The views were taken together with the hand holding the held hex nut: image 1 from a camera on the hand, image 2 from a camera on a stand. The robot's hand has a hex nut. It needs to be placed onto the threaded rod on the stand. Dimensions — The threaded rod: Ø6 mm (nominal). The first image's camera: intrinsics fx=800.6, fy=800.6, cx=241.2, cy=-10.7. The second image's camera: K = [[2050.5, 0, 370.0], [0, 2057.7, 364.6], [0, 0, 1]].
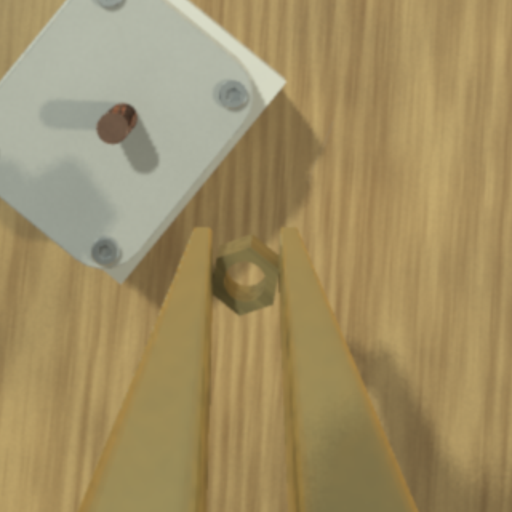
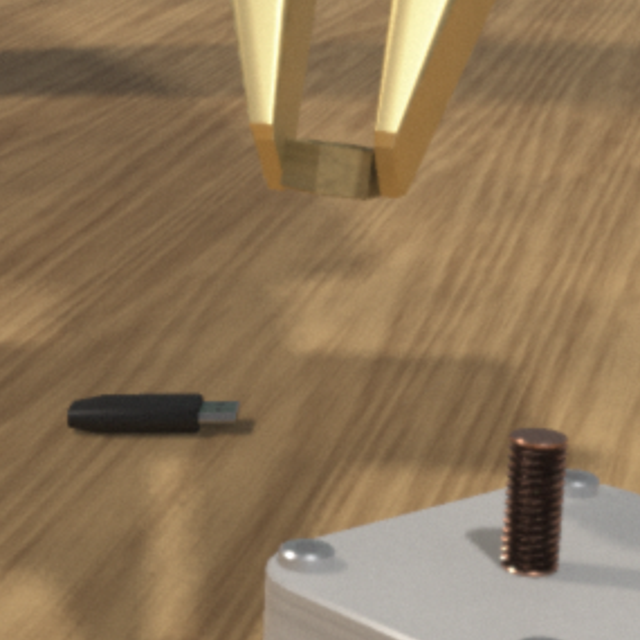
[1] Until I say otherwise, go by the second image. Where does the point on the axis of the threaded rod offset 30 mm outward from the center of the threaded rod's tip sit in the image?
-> (560, 130)
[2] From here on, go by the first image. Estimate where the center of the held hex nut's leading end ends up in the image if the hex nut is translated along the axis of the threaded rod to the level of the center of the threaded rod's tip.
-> (246, 230)
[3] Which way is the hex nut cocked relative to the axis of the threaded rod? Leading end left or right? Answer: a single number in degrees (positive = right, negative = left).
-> 4
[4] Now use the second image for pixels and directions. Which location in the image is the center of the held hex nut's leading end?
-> (330, 192)
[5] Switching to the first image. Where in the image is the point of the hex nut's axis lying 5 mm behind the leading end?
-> (244, 281)
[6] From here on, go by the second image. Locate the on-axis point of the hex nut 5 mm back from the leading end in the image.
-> (336, 145)
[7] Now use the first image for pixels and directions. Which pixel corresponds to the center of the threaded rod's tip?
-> (112, 128)
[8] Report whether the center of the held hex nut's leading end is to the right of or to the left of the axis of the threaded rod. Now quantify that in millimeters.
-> Right, 24.4 mm
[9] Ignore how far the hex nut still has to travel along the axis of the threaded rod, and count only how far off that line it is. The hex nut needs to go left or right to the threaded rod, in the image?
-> Left
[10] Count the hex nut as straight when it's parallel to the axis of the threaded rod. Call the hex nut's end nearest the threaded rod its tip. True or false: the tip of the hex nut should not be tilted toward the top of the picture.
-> True
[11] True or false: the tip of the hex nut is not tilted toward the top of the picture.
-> False
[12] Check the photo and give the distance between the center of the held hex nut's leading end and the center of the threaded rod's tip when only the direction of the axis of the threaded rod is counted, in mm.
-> 19.2 mm
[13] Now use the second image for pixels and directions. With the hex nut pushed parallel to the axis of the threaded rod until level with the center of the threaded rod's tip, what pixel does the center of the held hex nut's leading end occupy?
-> (322, 368)
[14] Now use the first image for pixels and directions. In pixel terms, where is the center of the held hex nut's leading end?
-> (247, 266)
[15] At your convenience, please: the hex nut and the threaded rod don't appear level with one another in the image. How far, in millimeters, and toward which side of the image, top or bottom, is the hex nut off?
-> Toward the bottom, 18.5 mm
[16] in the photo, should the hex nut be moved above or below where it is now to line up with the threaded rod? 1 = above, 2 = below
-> 1
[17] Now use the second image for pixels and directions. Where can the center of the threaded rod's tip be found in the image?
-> (538, 435)
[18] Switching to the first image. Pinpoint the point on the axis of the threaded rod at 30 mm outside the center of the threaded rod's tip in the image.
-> (77, 163)
